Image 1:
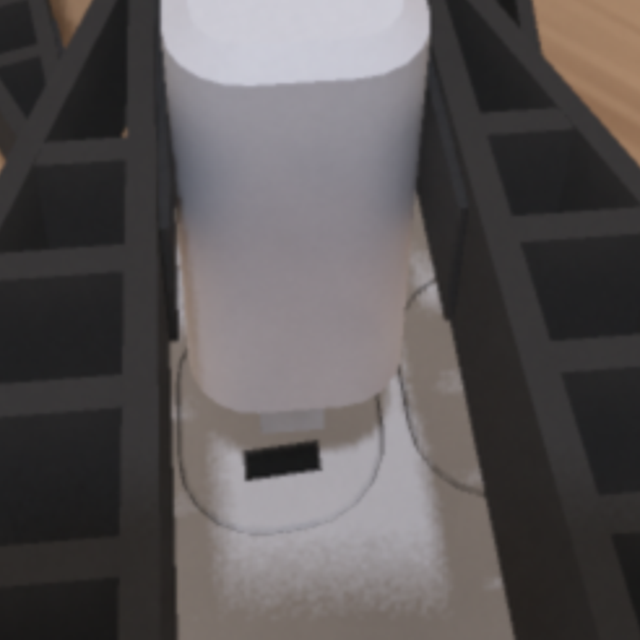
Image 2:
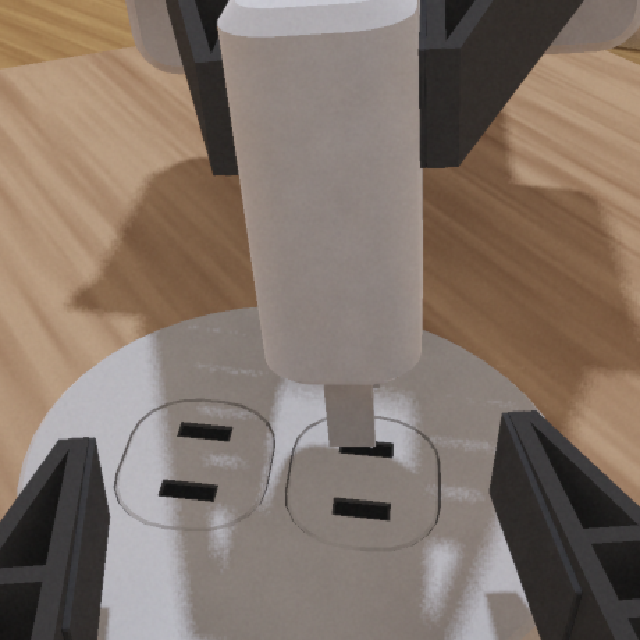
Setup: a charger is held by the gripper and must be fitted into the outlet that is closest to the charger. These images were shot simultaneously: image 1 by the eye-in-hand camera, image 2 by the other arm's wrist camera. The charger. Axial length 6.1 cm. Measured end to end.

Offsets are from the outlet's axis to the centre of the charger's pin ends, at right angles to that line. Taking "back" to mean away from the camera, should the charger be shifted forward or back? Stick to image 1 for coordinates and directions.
back

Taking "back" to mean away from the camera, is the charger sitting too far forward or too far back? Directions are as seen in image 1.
too far forward

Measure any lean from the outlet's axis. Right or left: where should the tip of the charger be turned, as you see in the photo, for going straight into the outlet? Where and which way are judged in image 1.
right

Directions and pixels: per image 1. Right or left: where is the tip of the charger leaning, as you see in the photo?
left

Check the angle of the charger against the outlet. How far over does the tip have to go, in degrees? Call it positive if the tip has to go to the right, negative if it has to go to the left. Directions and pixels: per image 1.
+7.0°

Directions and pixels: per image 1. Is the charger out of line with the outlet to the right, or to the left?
right

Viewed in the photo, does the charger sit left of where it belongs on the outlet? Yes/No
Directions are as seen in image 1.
No
